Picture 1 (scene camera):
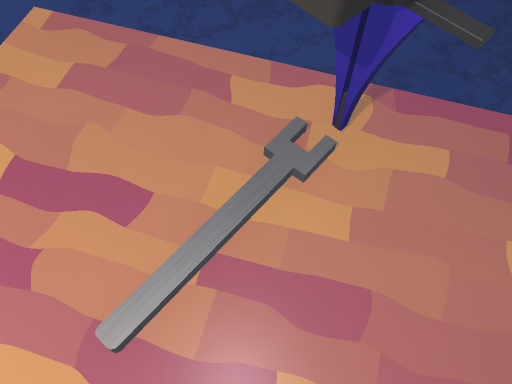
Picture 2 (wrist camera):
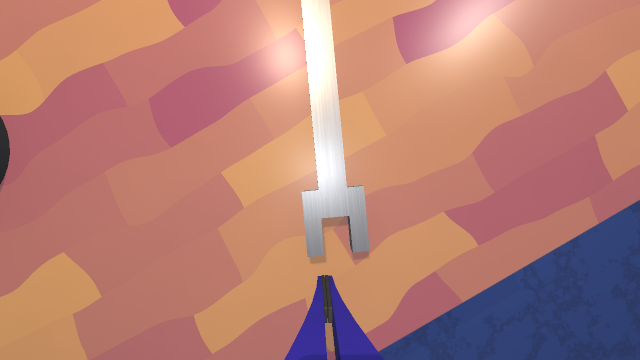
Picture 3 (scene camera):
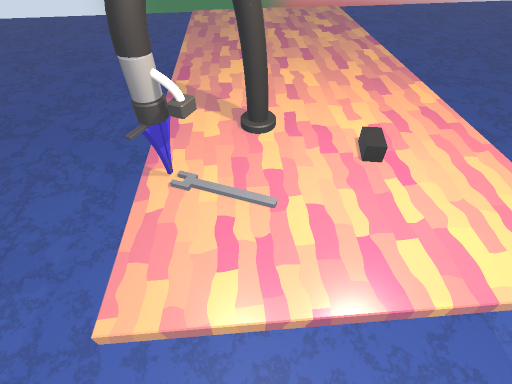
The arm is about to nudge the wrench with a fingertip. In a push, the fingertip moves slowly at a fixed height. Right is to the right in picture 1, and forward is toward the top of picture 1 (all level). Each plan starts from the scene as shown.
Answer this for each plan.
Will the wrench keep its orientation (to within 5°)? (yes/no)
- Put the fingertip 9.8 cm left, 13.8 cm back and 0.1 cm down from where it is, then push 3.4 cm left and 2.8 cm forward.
no
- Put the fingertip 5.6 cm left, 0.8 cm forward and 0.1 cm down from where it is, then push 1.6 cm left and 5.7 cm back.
yes
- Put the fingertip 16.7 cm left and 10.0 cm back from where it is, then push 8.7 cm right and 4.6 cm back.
no
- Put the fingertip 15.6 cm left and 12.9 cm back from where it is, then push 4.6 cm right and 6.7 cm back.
no
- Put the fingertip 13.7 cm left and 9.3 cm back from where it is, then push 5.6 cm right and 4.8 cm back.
no
